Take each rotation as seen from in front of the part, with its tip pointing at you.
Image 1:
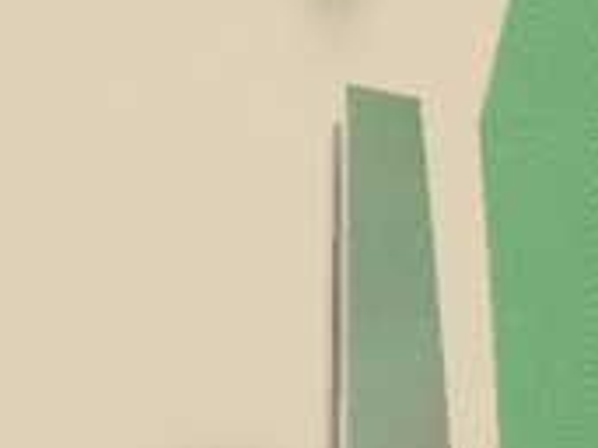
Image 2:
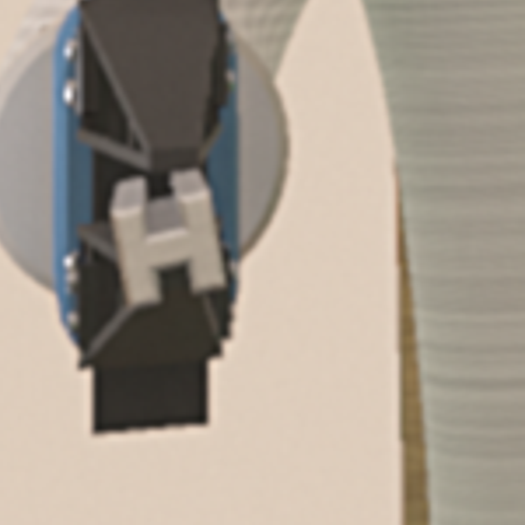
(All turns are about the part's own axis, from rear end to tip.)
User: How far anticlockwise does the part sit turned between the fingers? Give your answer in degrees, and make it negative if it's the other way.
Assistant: 10
